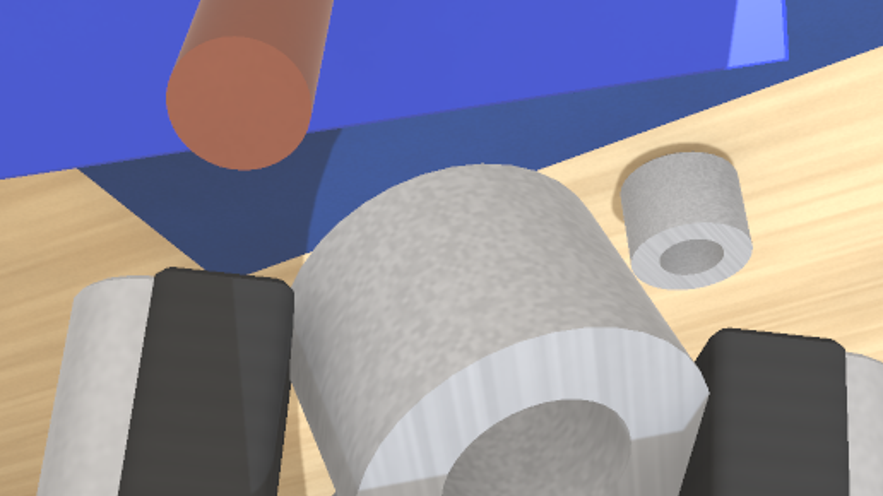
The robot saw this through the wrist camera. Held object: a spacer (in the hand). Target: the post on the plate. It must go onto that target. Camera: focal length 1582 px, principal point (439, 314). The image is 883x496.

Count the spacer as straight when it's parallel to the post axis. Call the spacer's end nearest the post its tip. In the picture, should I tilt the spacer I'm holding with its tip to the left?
No

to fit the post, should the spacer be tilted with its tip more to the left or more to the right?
right

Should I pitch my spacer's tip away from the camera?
Yes.

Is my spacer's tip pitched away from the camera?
No.

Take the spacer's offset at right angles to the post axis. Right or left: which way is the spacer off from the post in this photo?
It's off to the right.
